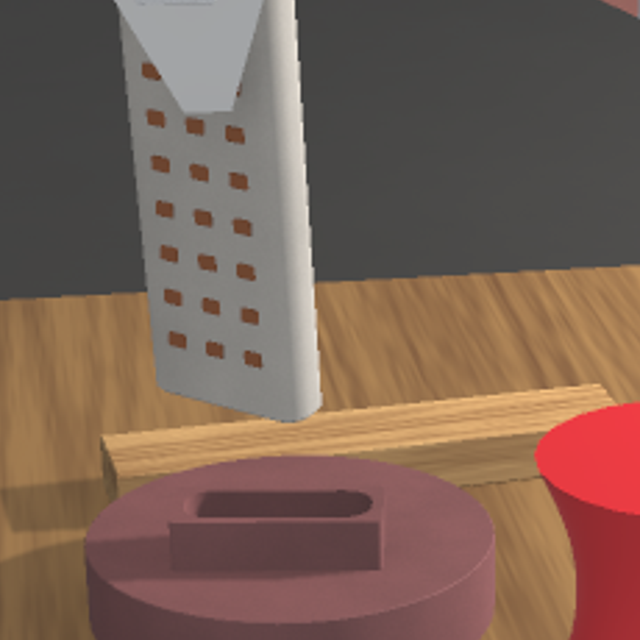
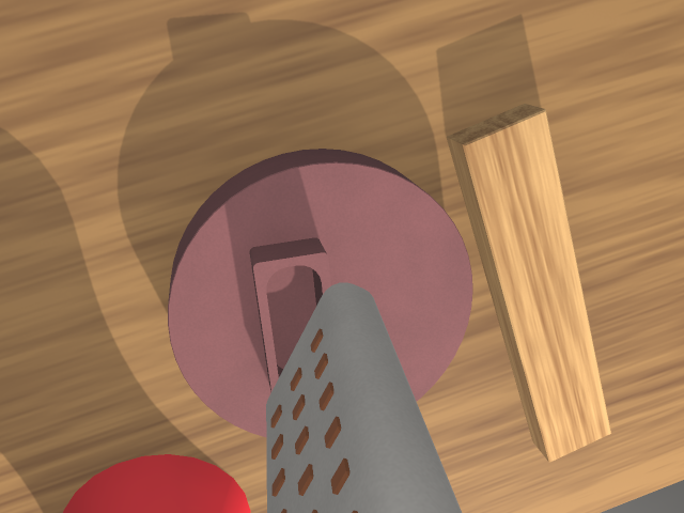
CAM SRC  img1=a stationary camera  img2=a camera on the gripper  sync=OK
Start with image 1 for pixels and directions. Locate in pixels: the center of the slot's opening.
x=278, y=504
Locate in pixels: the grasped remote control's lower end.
x=238, y=397
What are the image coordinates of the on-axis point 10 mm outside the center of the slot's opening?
x=276, y=469
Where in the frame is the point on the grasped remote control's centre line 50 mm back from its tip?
x=223, y=218
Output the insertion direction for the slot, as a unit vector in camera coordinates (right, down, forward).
[-0.02, 0.91, 0.41]
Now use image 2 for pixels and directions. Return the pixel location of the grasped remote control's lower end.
x=319, y=355
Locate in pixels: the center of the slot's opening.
x=300, y=335
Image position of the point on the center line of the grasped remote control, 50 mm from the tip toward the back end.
x=340, y=480
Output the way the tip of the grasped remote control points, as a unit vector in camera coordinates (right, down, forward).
[-0.13, -0.36, 0.93]
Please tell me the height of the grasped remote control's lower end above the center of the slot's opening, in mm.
29.5 mm
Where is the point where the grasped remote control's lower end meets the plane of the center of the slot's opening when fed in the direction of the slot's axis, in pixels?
x=302, y=309
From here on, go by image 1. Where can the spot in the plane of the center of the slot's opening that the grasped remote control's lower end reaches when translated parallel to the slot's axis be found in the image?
x=243, y=501
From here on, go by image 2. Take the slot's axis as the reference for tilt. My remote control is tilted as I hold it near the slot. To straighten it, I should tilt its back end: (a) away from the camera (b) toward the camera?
a
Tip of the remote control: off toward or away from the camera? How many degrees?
Away, 2.6°
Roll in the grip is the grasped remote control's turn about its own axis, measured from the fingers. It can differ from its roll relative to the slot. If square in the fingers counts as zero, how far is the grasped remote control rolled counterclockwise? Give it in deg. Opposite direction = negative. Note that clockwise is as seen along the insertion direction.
-31.4
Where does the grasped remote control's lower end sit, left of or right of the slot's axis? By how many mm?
right, 3.5 mm
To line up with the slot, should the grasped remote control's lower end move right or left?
left
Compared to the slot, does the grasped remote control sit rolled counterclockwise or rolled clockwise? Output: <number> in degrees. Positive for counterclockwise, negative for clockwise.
-31.6
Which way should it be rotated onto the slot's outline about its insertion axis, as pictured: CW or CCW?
CCW
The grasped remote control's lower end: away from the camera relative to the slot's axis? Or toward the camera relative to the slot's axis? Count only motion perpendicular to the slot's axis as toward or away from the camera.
toward
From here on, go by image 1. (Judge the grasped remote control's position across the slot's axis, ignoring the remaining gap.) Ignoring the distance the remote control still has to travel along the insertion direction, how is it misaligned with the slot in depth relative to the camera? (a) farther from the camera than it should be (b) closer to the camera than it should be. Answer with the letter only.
a
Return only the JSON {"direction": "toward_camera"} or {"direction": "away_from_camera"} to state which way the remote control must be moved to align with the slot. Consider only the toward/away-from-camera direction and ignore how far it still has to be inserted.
{"direction": "toward_camera"}
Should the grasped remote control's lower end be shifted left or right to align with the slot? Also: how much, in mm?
right, 9.1 mm
